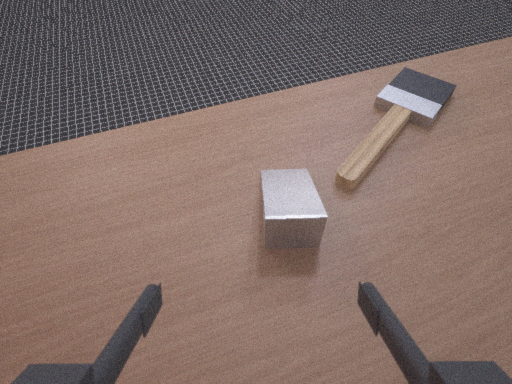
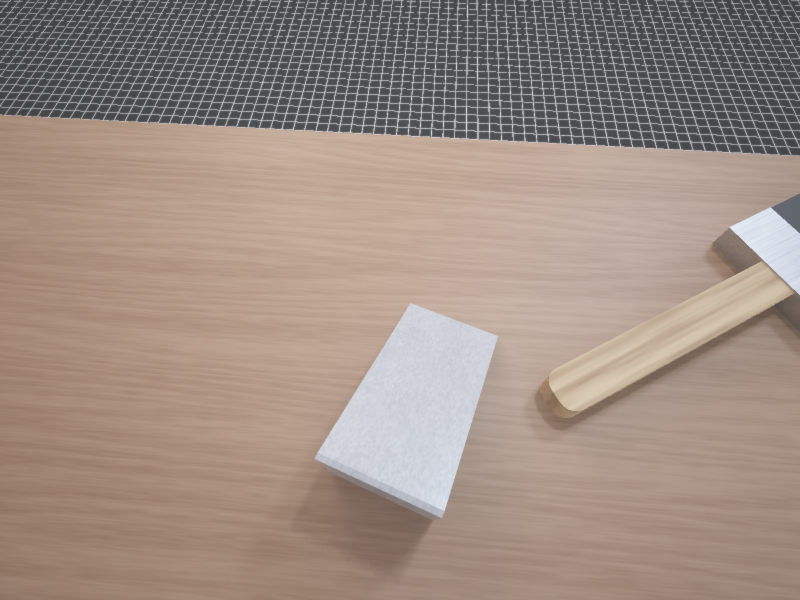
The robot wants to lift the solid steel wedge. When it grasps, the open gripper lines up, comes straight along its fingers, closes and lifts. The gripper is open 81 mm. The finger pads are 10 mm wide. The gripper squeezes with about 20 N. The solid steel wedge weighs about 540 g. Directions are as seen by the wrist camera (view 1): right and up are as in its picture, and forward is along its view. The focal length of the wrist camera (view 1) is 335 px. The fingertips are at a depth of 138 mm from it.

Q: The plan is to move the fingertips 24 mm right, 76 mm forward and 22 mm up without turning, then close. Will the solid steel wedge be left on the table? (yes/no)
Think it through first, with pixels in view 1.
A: Open fingertips: (232, 224) and (359, 223)
Their height above the table: 42 mm
Way in: clear.
Between the pads: nothing. They close 5 mm short of it.
Answer: yes

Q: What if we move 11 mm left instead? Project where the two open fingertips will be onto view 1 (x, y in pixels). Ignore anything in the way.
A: (135, 294) and (331, 292)

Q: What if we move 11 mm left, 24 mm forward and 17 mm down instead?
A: (153, 314) and (320, 313)
